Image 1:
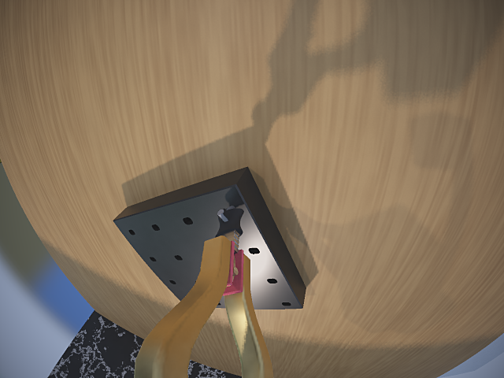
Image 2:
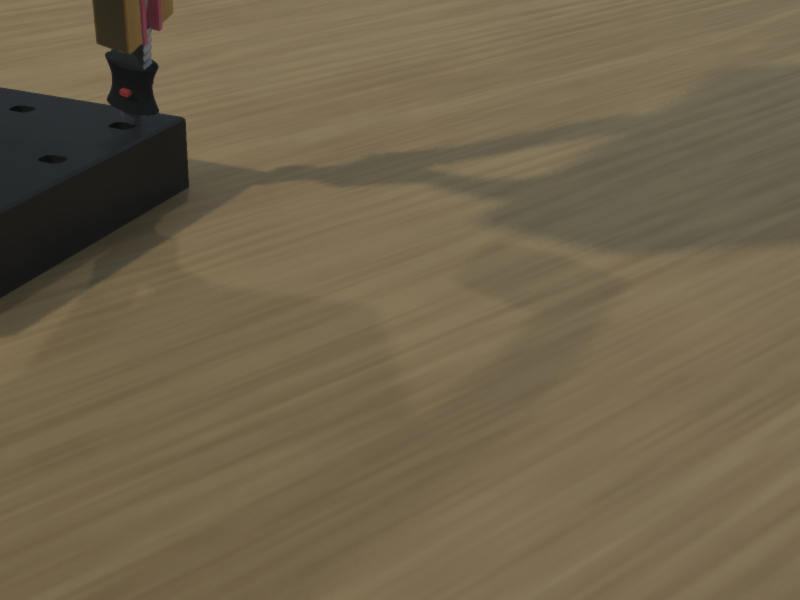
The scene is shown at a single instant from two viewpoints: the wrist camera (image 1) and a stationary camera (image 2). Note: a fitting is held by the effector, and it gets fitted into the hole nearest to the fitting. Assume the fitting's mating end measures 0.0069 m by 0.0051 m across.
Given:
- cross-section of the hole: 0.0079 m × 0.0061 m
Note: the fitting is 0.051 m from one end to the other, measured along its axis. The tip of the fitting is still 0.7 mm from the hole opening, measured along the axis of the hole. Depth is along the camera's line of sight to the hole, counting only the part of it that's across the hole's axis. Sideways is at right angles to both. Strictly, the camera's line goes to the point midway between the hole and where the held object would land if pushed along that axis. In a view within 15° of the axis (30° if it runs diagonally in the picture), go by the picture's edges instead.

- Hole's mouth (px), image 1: (231, 211)
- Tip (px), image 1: (231, 208)
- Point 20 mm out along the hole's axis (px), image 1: (218, 233)
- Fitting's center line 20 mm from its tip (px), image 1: (228, 233)
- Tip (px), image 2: (133, 121)
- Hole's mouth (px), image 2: (122, 125)
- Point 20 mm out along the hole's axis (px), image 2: (117, 60)
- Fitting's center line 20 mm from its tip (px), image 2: (131, 64)
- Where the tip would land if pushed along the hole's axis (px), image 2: (133, 123)
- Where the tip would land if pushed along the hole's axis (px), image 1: (231, 207)
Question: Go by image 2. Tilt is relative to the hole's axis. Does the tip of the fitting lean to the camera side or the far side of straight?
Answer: It leans to the far side, by 16°.
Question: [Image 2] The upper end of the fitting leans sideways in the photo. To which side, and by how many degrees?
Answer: Right, 2°
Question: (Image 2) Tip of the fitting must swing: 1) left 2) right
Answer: 2
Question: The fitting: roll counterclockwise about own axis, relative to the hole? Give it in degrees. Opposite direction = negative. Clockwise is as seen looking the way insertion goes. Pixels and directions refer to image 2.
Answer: +3
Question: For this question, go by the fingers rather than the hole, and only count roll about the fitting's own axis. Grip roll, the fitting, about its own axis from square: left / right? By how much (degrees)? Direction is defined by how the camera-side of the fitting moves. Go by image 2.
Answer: 0 degrees
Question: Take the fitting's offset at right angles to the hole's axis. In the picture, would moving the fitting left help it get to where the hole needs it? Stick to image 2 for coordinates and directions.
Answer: Yes
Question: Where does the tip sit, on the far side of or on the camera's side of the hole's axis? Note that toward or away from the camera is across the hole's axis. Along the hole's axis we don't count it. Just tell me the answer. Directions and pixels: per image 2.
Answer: Far side
